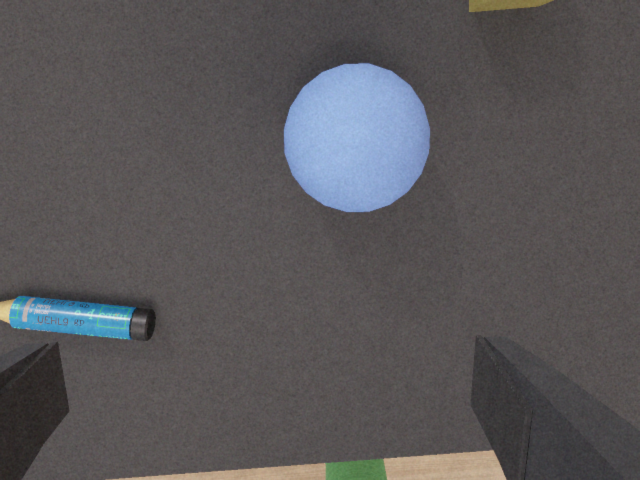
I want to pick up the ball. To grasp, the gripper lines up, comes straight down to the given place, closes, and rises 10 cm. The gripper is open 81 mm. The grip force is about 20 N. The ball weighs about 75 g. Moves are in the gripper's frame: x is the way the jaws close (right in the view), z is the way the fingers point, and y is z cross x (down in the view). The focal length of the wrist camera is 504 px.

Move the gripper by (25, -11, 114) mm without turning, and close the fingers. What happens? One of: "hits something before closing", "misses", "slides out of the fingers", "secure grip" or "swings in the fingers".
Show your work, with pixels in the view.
Open fingertips: (255, 205) and (452, 202)
Their height above the table: 49 mm
Way in: clear.
The fingers overlap it by 9 mm from their tips.
They meet a corner or a slope.
That's too steep for friction to hold.
Answer: slides out of the fingers
